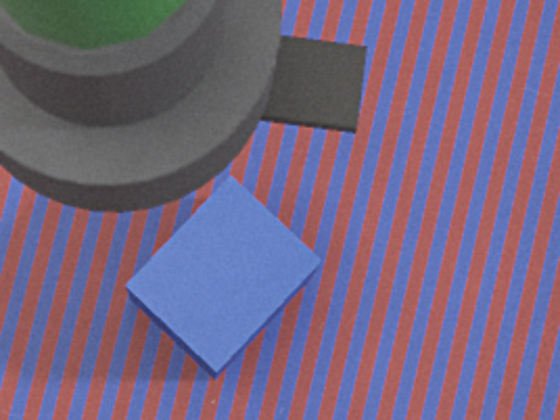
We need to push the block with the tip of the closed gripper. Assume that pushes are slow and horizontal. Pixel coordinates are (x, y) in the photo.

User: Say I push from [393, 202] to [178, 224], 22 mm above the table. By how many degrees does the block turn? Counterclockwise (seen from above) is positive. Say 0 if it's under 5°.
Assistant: 38
